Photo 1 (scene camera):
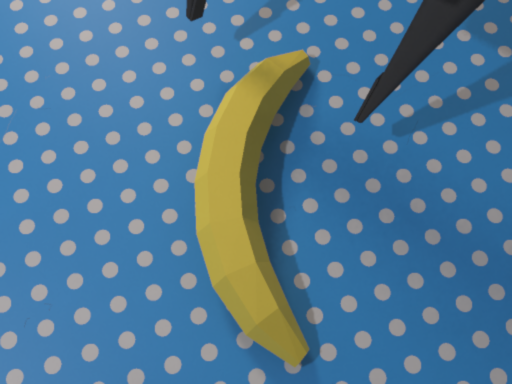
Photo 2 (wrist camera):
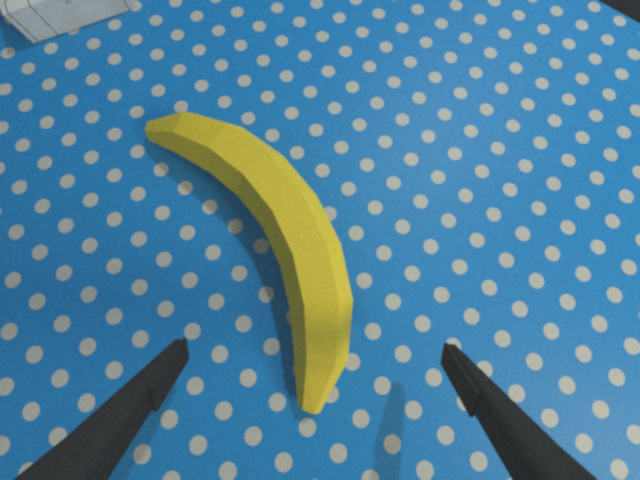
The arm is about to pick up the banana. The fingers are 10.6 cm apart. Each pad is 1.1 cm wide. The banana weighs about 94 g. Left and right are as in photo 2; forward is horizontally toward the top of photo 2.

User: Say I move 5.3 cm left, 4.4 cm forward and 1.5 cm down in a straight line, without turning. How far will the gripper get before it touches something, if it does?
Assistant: About 5.0 cm
